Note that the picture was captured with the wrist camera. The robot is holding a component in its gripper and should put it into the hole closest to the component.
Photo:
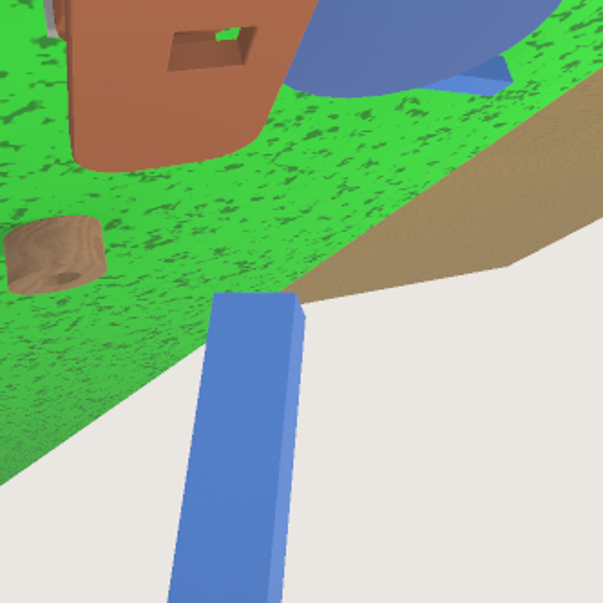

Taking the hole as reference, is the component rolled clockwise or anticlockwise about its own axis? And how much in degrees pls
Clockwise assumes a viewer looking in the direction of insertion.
anticlockwise, 20°

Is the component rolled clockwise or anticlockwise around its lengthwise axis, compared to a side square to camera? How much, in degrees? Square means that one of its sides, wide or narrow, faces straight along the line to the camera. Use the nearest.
anticlockwise, 12°

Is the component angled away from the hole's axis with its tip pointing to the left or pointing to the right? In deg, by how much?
right, 18°

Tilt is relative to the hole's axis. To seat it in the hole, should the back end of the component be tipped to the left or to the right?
right

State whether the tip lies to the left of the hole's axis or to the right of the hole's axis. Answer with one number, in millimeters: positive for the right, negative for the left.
-1

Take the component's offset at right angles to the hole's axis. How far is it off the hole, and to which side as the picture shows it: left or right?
1 mm to the left

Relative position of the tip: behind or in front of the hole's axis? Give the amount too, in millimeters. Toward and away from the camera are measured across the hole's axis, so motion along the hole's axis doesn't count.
behind, 1 mm

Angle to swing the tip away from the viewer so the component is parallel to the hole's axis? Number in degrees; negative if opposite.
-7

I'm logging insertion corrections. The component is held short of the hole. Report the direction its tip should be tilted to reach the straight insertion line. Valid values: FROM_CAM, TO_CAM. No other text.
TO_CAM

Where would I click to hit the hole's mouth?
[210, 50]

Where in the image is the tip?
[261, 305]

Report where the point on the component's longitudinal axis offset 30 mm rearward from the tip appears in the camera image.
[231, 562]

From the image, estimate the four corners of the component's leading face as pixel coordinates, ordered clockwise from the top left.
[213, 292], [295, 292], [305, 316], [230, 316]

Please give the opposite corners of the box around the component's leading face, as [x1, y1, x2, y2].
[213, 292, 305, 316]

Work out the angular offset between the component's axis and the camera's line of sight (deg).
73°

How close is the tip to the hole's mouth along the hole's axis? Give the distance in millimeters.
40 mm

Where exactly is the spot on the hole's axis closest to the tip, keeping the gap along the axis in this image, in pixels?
[266, 302]

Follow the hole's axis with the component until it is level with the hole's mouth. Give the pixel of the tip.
[207, 53]

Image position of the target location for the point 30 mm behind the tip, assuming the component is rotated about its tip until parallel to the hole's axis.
[314, 548]
